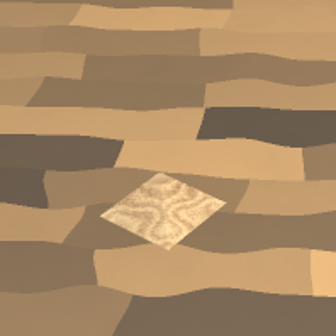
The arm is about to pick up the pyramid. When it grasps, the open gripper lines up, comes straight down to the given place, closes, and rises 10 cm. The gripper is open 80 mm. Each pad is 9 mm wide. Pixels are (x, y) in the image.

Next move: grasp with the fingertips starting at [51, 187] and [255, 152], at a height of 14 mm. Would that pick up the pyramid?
No
